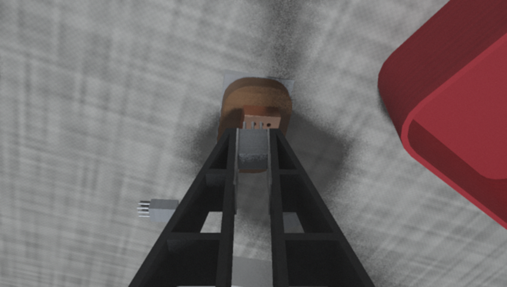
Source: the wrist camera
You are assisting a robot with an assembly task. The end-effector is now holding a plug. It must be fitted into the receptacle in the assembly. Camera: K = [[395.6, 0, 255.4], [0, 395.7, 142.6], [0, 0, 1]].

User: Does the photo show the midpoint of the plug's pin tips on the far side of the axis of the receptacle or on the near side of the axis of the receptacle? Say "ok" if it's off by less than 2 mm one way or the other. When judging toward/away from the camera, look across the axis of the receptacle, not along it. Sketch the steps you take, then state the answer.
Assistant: Leading end at (252, 126), receptacle at (260, 127)
Gap along the axis ≈ 7.2 mm
Pushed straight in, it lands at (250, 116)
Its miss has a component of 12.9 px to the near side
Scale that way ≈ 1.76 px/mm
Offset = 12.9 / 1.76 = 7.3 mm
So: near side

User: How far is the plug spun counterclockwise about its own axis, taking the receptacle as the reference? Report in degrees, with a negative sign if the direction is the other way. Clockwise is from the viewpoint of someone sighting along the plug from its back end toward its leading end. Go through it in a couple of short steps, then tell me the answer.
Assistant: Across its leading end, its midline runs from (243, 126) to (261, 126)
Matched to the receptacle, that would run from (243, 124) to (261, 127)
So it's rolled about 9° counterclockwise
So: 9

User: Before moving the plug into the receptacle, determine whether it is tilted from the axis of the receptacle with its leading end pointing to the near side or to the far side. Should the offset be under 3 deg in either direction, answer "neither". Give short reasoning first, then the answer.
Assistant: Leading end at (252, 126)
20 mm back along its center line: (252, 155)
If it were straight, that would be at (258, 155)
The difference has a component of 1.2 px to the near side
At about 1.89 px/mm, that's 1.2 / 1.89 = 0.6 mm
Its back end leans asin(0.6 / 20) = 2° that way, so its leading end points to the far side
So: neither

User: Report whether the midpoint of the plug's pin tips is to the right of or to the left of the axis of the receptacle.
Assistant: left

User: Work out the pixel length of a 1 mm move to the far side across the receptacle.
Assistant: 1.7

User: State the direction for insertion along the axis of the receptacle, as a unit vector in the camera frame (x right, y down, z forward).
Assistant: [-0.11, -0.63, 0.77]

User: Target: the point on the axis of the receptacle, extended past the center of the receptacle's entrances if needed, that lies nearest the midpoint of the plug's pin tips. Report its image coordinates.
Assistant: (262, 137)
